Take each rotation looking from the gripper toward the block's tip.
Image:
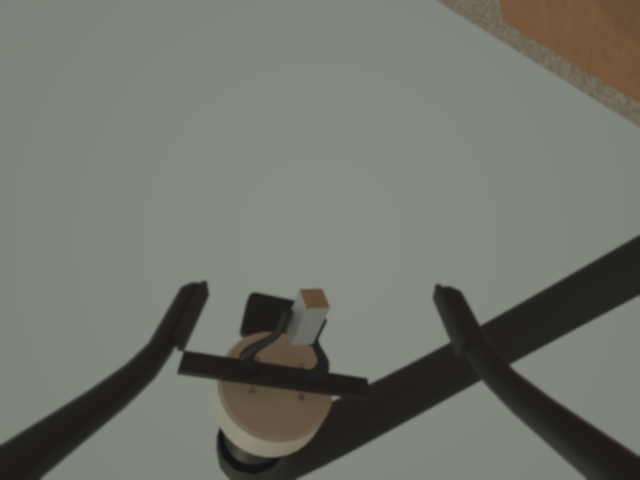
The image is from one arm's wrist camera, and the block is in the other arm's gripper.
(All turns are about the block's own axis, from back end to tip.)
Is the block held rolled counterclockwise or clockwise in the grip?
clockwise
